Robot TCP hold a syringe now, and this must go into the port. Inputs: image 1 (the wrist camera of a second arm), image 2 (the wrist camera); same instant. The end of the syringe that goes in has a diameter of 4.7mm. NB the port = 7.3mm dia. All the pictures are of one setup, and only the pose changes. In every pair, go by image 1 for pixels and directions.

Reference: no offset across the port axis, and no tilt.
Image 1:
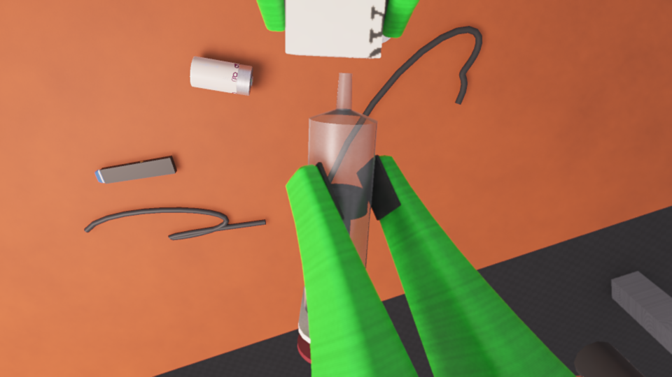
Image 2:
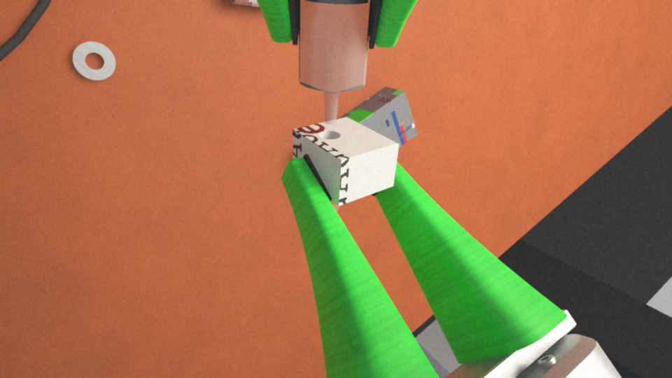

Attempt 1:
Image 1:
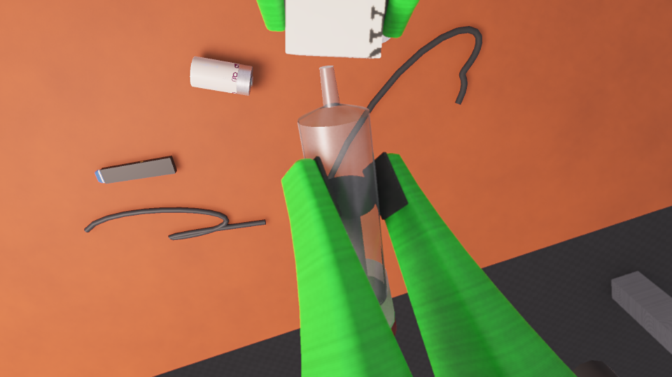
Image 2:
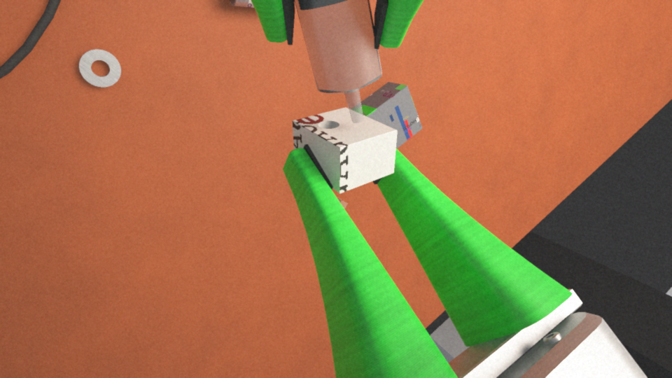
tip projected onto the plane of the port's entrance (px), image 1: [326, 55]
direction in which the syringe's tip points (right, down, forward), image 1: [-0.13, -0.89, -0.43]
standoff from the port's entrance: 2.9 mm

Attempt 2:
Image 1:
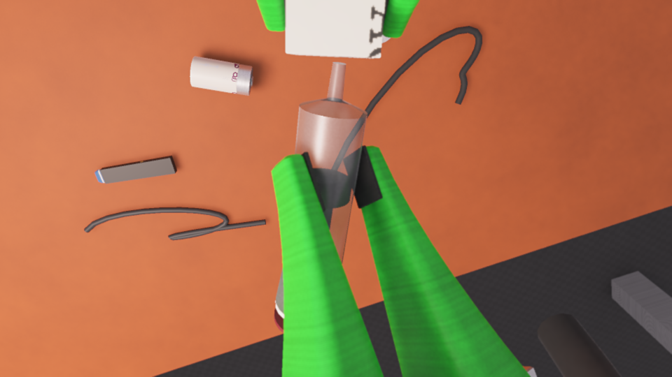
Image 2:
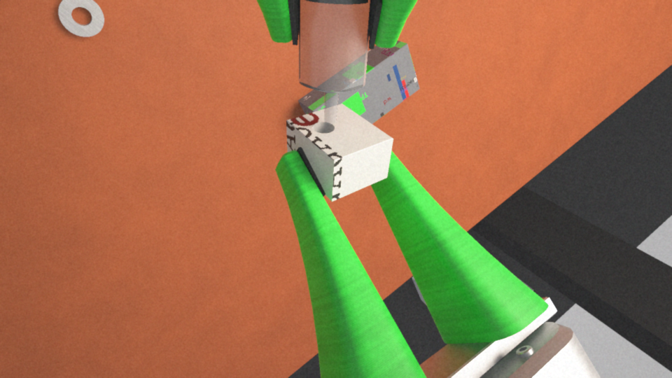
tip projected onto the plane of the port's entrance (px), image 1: [339, 56]
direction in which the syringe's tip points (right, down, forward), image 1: [0.13, -0.90, -0.41]
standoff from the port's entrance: 1.8 mm

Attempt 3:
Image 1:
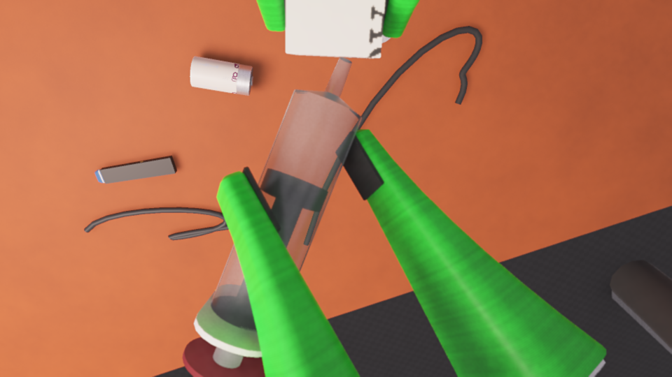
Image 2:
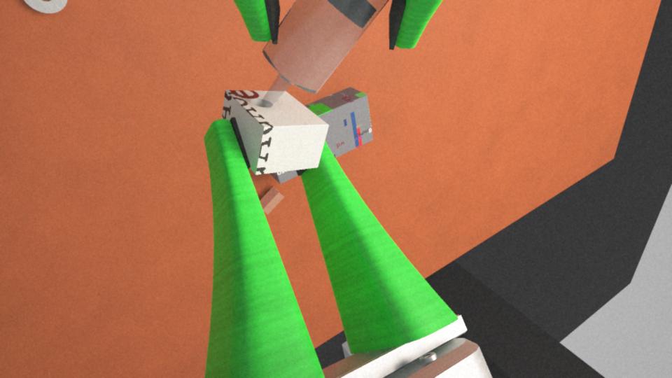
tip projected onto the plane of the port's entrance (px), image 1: [346, 56]
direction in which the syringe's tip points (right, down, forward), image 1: [0.37, -0.93, -0.05]
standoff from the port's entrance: 0.9 mm

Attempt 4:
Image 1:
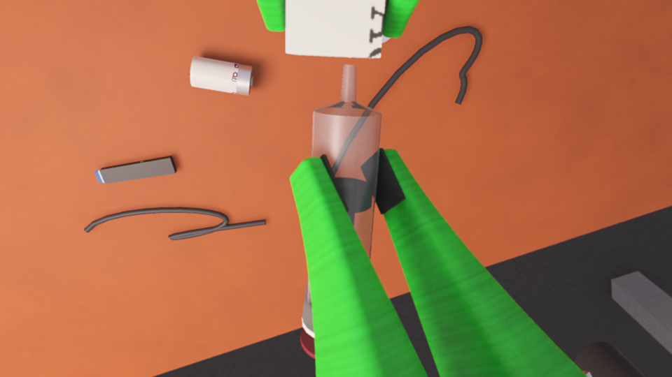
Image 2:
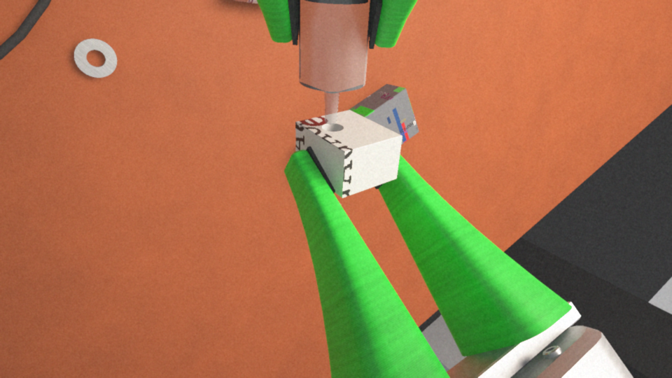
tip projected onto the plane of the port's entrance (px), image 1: [350, 57]
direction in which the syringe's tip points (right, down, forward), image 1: [0.05, -0.95, -0.30]
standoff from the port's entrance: 2.1 mm
